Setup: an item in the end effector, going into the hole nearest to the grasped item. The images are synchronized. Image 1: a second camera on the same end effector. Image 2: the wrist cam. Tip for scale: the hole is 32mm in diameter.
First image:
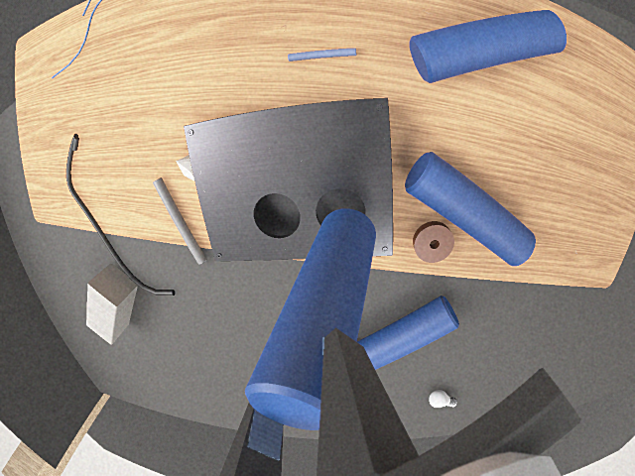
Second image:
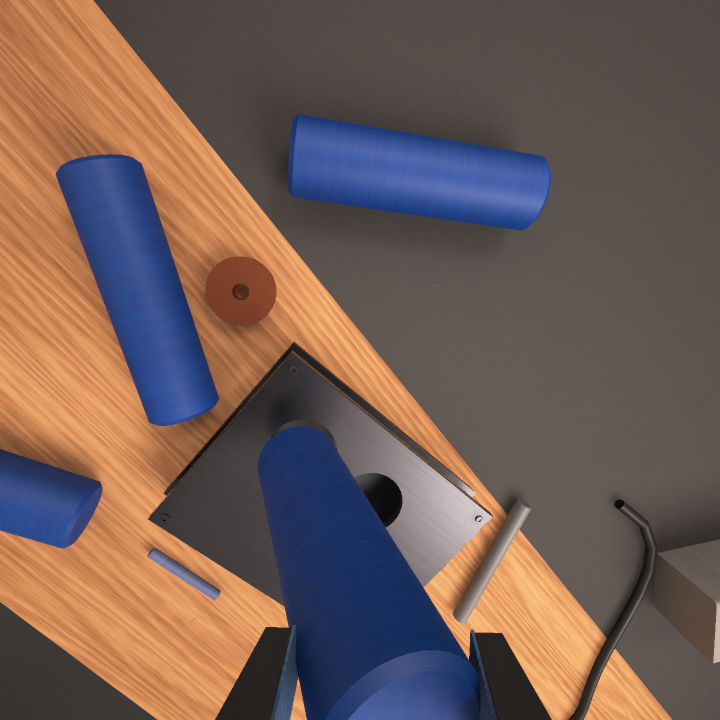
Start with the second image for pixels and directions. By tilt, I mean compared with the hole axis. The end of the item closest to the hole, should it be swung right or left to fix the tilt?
It should be swung right.
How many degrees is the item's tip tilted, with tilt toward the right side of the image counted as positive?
-11°
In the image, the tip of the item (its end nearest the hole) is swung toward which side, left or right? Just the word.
left
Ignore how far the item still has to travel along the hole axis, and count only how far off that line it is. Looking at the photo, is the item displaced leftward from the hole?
Yes
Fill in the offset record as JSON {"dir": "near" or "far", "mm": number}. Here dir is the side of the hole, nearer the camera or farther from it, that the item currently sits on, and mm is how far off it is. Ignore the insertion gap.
{"dir": "near", "mm": 6.2}
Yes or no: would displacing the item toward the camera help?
No
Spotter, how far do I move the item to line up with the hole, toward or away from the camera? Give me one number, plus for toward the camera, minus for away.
-6.2 mm
